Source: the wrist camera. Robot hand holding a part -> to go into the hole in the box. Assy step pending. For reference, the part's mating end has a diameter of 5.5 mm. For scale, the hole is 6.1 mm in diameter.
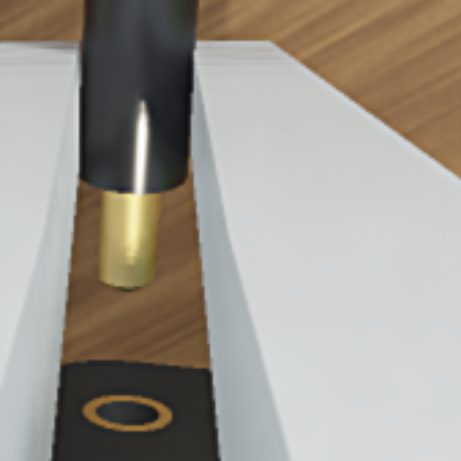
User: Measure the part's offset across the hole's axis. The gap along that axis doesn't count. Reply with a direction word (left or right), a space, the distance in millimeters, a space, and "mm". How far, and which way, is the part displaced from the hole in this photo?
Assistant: left 1.0 mm
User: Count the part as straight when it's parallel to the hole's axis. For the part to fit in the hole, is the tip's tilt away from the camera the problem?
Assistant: Yes
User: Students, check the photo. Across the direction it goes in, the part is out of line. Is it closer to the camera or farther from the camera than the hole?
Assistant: Farther
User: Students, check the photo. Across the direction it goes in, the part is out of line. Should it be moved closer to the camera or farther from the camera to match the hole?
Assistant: Closer
